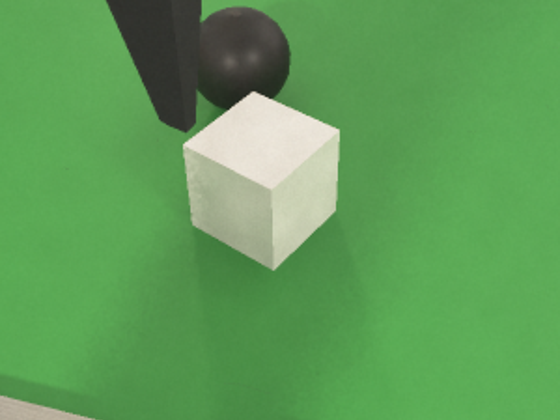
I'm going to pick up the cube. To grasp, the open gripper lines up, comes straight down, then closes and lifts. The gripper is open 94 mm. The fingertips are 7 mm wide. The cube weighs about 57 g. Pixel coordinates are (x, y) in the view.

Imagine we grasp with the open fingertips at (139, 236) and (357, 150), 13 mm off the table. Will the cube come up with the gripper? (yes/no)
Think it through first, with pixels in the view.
Way in: clear.
The fingers overlap it by 27 mm from their tips.
Width at the pads: 48 mm
Once gripped, the pads press on it about 15° from head-on.
Weight: about 57 g
Center of mass: (263, 179), 3 mm horizontally from the middle of where it's gripped
The pads can hold that.
Answer: yes
